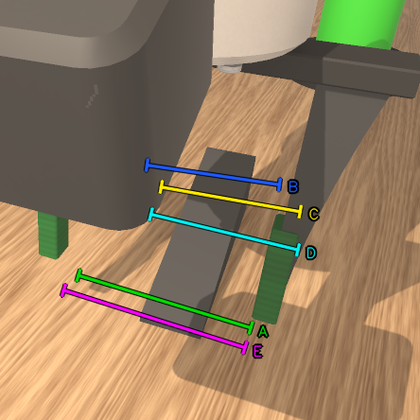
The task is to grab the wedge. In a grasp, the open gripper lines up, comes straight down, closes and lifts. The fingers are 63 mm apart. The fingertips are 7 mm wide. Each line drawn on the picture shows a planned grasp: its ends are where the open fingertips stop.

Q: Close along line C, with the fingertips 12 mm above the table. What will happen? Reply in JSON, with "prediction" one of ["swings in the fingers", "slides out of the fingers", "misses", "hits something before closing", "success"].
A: {"prediction": "success"}
